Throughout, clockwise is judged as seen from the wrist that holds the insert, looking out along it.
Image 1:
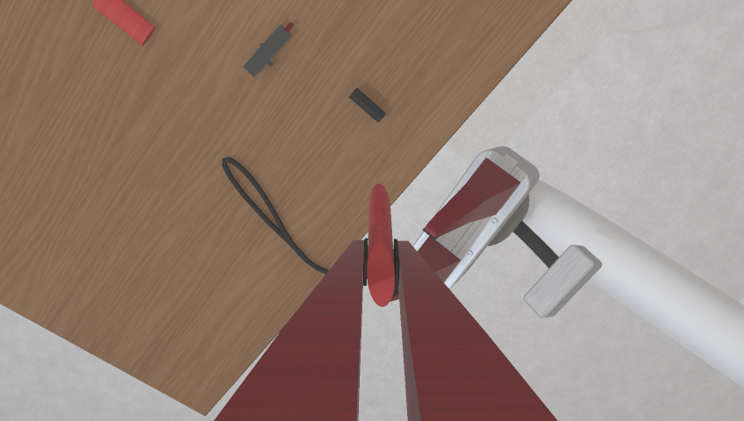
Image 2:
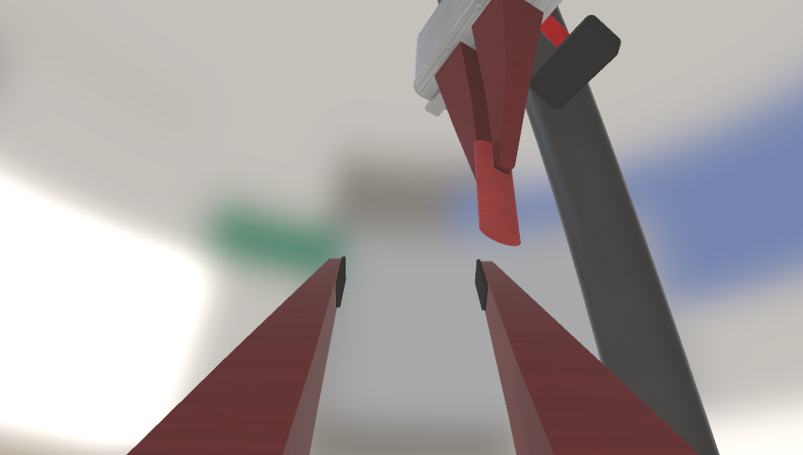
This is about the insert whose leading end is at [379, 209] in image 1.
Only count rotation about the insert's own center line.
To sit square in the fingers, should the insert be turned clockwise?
Yes

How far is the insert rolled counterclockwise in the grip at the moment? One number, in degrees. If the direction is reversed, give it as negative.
4
